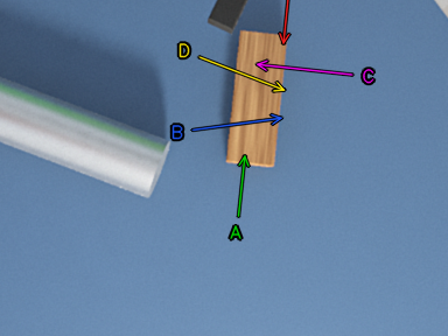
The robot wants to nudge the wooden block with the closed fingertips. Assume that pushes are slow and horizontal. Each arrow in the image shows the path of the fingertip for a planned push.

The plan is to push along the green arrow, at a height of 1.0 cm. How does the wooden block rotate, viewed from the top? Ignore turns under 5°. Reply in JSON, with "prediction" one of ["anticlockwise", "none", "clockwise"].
{"prediction": "none"}
